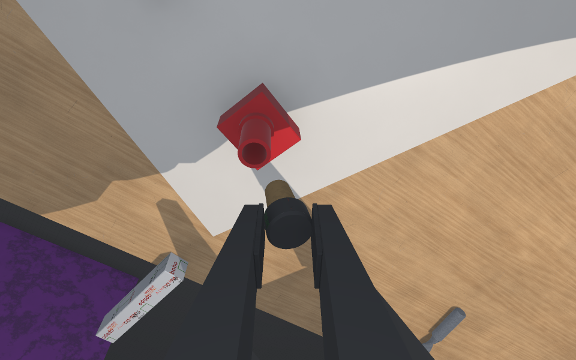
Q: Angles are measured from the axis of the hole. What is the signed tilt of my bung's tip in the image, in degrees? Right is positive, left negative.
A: -9°
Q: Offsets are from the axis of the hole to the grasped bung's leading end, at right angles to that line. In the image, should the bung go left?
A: Yes
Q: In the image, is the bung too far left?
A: No
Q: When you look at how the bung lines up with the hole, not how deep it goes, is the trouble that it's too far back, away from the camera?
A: No
